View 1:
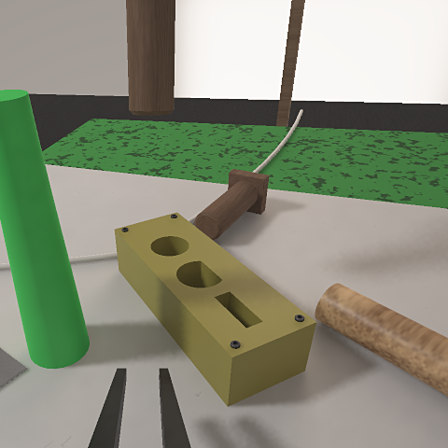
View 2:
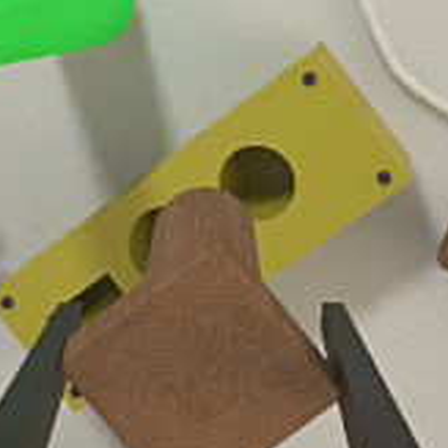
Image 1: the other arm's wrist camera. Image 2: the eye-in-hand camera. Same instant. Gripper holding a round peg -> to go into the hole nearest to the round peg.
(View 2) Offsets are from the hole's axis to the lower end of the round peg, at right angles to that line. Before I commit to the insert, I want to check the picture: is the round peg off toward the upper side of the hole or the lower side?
It's off toward the upper side in the picture.
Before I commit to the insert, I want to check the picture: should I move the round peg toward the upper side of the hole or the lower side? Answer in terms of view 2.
Move it toward the lower side in the picture.
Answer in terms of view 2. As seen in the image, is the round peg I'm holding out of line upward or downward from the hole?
upward
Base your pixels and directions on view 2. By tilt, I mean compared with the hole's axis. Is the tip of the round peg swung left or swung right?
It's swung left.
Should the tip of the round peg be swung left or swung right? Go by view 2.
It should be swung right.
